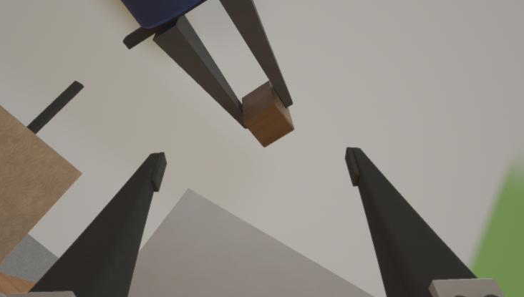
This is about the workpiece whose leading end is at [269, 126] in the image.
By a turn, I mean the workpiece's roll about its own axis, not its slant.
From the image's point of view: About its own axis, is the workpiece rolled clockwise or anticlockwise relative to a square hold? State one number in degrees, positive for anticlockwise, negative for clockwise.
+5
